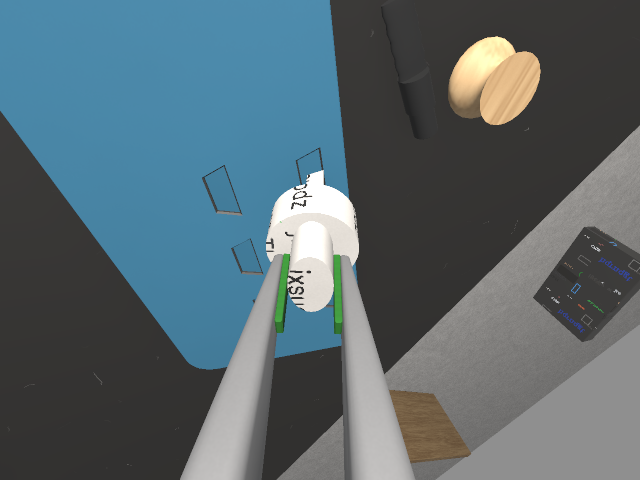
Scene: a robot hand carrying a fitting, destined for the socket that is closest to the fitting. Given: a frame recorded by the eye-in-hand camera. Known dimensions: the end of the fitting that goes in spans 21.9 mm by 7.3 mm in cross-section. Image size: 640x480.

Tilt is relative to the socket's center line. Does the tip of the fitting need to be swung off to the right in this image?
No.

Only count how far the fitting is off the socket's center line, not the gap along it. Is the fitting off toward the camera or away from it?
away

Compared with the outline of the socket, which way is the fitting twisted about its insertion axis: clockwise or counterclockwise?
It's twisted clockwise.

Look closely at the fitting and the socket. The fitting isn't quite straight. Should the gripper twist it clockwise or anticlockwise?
anticlockwise

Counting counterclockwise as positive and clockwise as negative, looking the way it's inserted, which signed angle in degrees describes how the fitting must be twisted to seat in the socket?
8°
